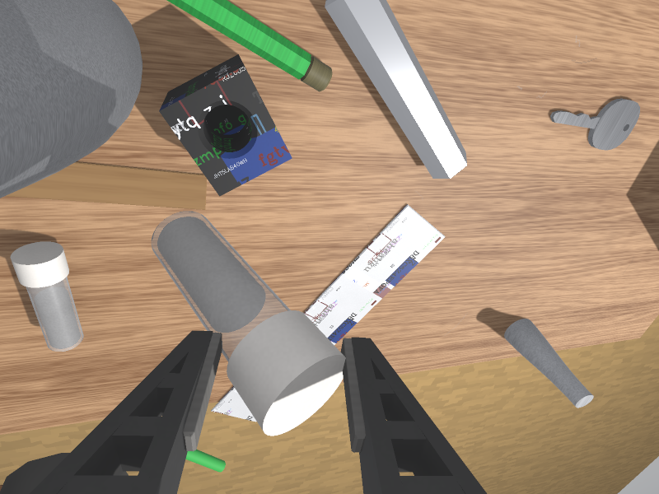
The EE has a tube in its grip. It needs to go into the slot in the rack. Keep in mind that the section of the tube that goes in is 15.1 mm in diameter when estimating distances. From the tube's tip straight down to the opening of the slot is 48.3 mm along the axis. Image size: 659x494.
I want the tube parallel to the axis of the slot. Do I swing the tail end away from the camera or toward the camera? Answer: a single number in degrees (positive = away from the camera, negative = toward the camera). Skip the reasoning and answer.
-3
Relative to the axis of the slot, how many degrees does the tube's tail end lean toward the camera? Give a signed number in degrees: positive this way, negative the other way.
-3
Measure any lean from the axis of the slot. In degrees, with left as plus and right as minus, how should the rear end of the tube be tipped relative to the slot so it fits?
+26°
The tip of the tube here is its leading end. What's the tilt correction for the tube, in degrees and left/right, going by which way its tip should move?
26° right
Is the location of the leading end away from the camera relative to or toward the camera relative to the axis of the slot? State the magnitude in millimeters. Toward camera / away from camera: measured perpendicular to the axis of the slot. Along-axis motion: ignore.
14.2 mm away
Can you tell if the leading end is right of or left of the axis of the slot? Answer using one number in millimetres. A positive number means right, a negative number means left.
-12.8
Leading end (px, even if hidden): (181, 235)
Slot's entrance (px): (228, 130)
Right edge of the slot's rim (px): (252, 133)
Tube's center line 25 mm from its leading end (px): (228, 295)
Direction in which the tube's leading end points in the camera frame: [-0.63, -0.53, 0.56]
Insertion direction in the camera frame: [-0.26, -0.54, 0.80]
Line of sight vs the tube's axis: 39°
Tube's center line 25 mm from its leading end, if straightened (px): (172, 299)
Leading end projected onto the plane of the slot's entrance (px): (189, 166)
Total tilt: 26°
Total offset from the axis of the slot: 19.1 mm
